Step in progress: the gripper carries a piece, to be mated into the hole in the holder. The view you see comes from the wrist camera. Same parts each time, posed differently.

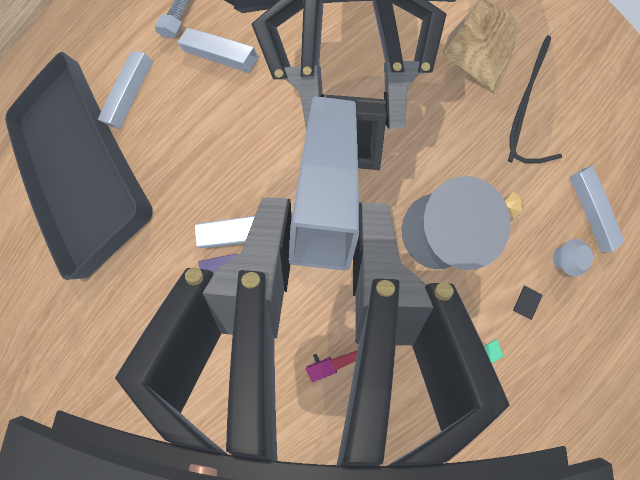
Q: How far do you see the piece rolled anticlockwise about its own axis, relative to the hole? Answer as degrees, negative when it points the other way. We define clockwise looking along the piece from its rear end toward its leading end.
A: -5
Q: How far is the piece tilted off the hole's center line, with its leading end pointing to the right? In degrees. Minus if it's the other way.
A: -4
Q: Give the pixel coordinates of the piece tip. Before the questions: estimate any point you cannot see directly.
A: (331, 117)
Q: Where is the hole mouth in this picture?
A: (353, 141)
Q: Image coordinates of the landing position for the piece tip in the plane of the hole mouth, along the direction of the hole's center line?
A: (333, 110)
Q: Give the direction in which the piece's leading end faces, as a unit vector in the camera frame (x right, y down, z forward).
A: [0.06, -0.74, 0.67]

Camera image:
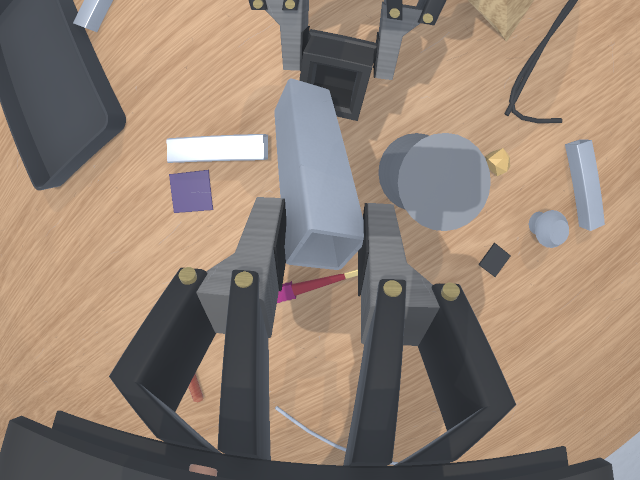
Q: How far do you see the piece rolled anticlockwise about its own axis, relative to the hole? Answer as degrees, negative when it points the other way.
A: -16
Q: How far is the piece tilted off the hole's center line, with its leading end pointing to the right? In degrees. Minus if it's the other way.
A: -16
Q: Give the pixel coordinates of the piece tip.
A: (301, 101)
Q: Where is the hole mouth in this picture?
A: (331, 88)
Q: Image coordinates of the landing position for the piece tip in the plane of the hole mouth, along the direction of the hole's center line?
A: (305, 91)
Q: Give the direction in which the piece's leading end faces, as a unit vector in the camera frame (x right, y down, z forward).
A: [-0.13, -0.81, 0.57]
